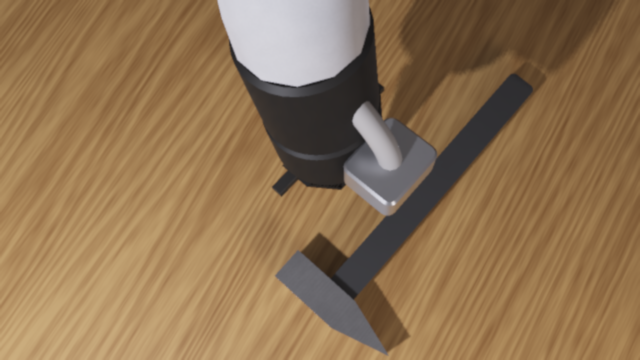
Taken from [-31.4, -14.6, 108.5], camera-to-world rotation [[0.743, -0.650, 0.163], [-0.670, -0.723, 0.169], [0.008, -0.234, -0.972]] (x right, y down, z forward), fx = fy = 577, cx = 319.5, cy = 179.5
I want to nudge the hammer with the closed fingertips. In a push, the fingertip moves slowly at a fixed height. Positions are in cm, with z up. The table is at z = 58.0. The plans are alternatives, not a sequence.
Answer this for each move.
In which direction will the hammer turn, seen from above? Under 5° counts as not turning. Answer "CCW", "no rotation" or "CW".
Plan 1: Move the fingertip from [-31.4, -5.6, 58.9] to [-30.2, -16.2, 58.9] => CCW
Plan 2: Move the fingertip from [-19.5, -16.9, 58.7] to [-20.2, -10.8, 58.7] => CCW
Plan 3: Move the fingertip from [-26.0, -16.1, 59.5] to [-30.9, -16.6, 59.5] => CW
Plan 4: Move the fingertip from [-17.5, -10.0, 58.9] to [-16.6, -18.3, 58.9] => CW
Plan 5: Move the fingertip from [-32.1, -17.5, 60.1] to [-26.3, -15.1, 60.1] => CCW
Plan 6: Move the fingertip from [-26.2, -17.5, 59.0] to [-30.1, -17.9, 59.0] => CW
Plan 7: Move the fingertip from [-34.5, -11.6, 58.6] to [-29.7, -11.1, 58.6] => CW
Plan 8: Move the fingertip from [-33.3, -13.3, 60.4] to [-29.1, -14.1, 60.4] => no rotation
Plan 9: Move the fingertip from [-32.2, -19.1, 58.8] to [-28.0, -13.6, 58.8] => no rotation
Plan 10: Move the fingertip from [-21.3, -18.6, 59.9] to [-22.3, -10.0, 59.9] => CCW
